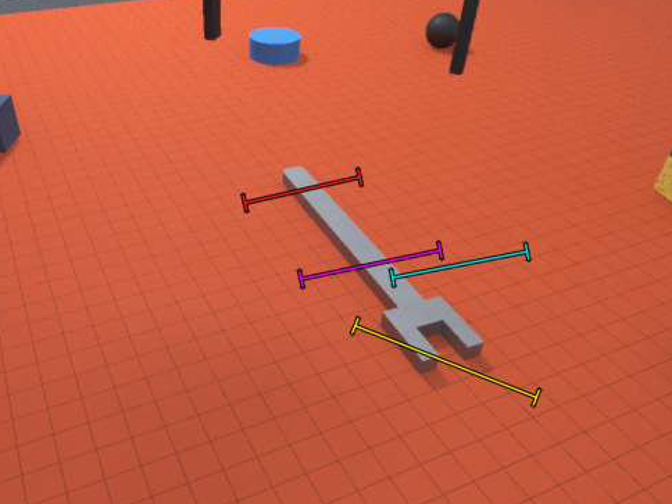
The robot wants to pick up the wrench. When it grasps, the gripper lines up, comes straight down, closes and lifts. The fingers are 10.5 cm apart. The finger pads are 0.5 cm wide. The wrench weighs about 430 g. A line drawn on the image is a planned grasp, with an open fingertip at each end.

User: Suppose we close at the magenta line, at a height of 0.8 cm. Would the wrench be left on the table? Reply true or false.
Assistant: false
